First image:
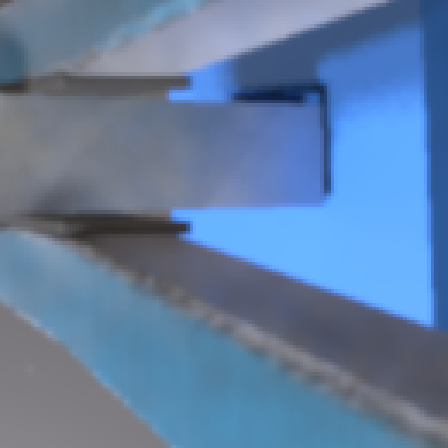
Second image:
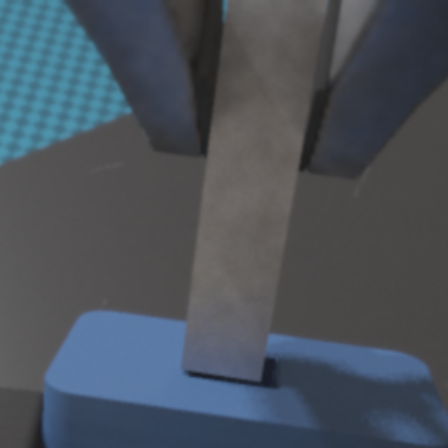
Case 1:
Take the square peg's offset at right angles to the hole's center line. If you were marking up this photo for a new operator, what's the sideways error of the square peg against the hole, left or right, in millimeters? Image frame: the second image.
Left, 1.5 mm
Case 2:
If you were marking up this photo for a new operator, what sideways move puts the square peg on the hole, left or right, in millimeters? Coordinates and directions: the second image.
Right, 1.5 mm
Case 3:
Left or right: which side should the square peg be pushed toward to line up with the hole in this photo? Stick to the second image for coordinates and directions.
right
